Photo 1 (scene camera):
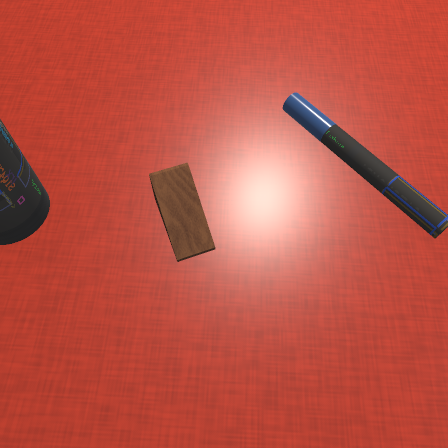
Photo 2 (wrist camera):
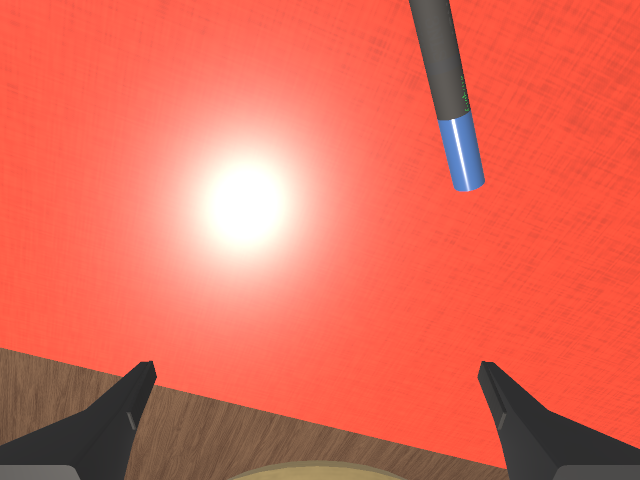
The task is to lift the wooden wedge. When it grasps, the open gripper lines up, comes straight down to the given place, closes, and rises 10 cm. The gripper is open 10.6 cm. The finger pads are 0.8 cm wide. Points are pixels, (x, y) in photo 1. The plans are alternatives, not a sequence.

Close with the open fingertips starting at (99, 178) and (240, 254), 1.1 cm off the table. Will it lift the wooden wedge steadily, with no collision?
No

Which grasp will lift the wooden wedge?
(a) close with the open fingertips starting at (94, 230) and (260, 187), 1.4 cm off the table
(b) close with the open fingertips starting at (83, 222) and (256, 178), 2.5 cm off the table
(a)

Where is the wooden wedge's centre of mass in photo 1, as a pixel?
(179, 207)
